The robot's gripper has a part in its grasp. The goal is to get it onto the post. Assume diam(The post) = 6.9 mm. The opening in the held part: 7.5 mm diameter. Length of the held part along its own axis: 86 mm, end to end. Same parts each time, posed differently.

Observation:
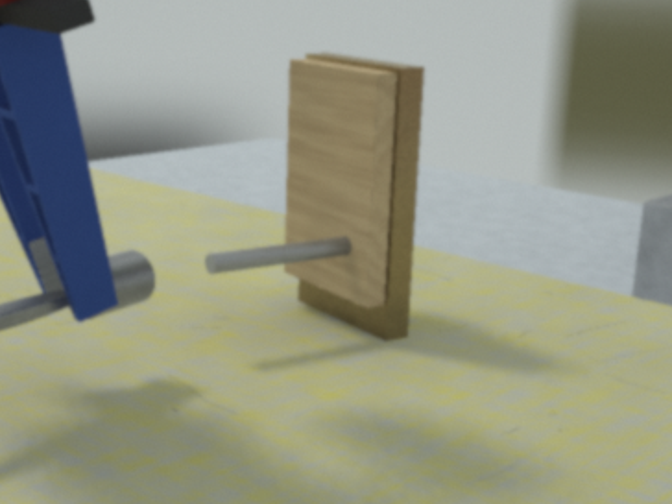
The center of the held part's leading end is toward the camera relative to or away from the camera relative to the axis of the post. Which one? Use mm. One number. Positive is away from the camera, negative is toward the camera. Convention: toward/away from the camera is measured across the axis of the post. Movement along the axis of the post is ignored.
-2

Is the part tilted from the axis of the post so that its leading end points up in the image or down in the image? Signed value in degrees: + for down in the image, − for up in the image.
-6

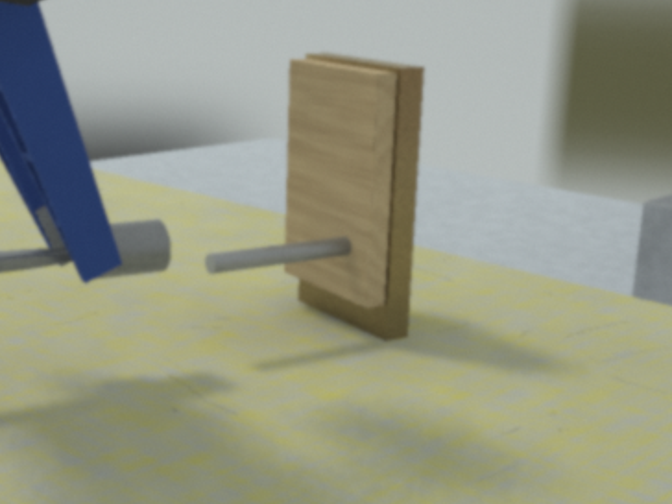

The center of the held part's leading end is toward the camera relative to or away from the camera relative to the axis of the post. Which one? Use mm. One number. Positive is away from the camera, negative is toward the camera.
-2

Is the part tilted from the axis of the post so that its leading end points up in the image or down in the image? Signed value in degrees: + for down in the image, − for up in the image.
1

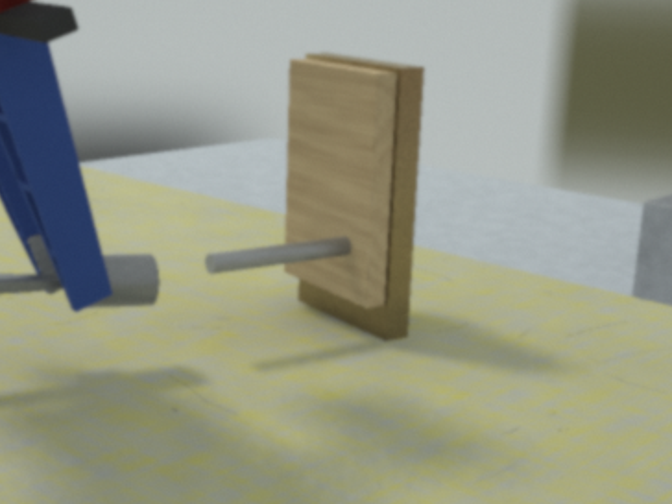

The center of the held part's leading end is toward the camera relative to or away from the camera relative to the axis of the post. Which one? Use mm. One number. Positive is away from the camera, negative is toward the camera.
4

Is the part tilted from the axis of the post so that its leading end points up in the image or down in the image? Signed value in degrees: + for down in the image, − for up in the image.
6

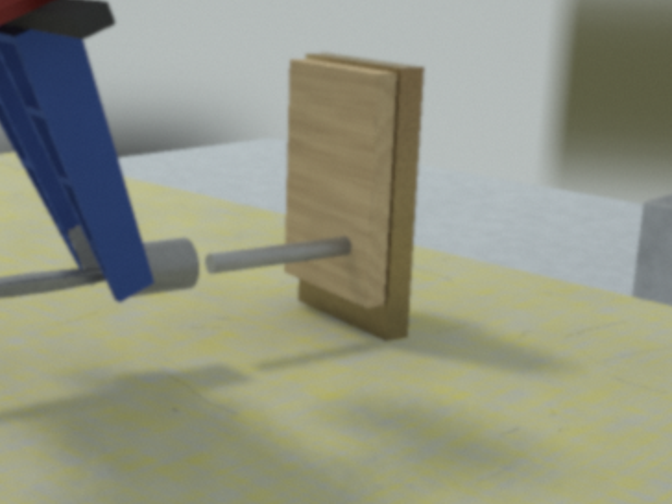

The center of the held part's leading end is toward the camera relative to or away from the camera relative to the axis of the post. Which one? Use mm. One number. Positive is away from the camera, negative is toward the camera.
0

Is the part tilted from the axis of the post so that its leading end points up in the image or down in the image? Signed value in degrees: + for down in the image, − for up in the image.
0
